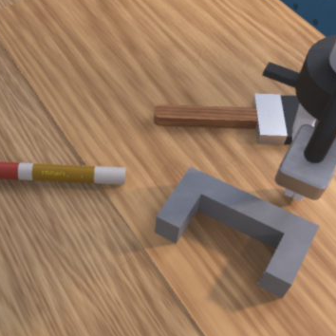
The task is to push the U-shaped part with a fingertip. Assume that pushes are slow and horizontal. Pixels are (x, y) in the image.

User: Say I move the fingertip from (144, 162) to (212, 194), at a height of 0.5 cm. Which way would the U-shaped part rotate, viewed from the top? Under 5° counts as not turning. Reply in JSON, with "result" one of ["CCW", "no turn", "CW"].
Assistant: {"result": "CW"}
